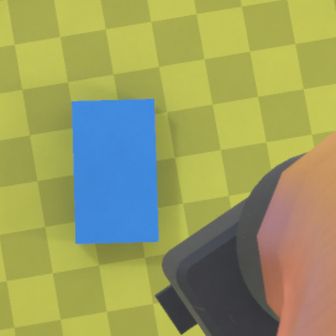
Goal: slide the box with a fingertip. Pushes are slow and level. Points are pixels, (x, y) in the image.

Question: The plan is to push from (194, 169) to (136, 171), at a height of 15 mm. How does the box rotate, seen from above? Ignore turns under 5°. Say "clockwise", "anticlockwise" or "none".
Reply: none
